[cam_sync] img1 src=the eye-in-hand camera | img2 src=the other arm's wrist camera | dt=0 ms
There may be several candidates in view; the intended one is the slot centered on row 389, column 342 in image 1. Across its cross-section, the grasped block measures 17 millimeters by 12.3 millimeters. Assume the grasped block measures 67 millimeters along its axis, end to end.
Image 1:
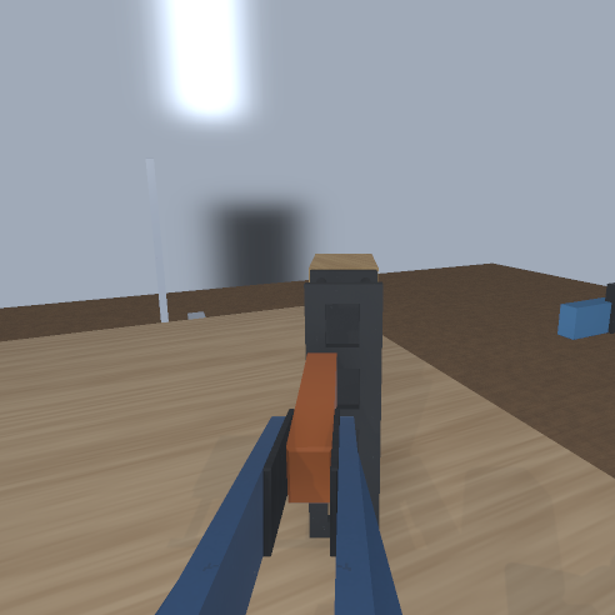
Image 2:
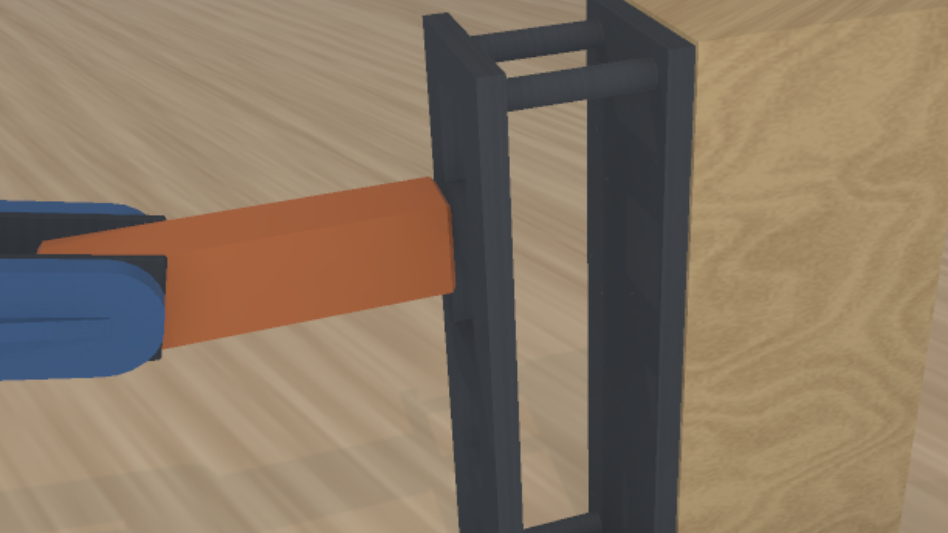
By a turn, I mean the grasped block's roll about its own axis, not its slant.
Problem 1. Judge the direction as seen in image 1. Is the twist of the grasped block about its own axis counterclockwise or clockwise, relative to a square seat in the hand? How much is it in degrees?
0.2 degrees counterclockwise

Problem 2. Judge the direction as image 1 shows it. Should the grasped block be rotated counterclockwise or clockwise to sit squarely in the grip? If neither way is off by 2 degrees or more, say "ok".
ok
